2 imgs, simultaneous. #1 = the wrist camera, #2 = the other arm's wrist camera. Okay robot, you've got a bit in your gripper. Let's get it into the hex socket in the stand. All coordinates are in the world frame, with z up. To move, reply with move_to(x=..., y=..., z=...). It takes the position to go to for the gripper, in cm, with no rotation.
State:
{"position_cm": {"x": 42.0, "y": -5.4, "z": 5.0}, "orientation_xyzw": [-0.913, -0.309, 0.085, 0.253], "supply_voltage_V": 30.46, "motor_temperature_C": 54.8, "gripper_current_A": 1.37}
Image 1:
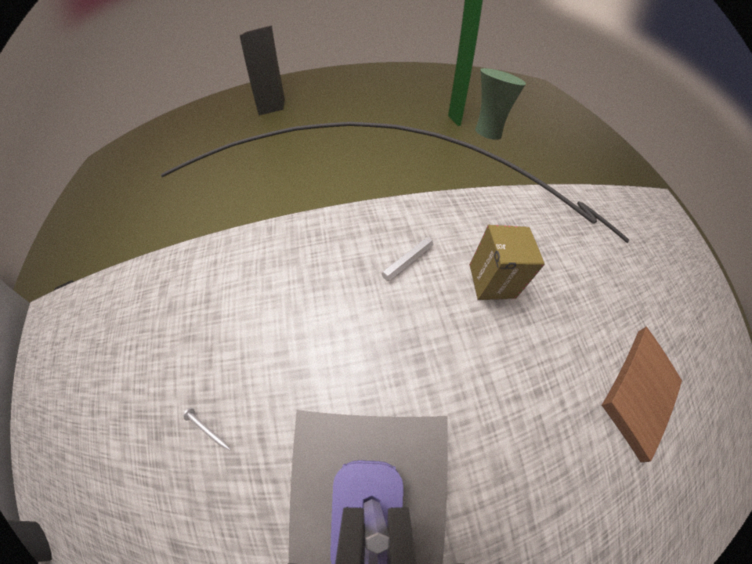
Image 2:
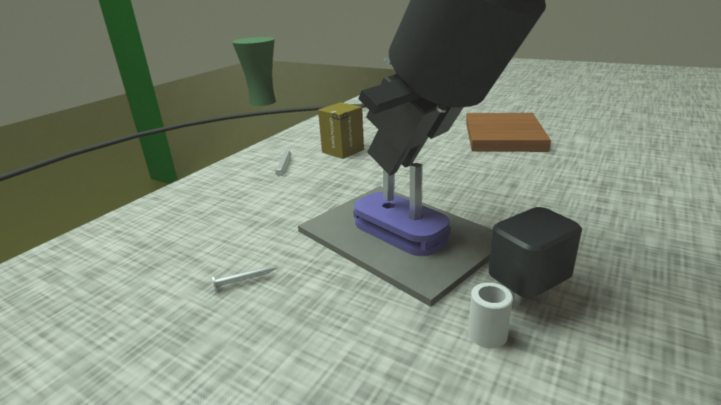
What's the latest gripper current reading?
1.37 A
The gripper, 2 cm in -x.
move_to(x=40.0, y=-5.4, z=5.0)
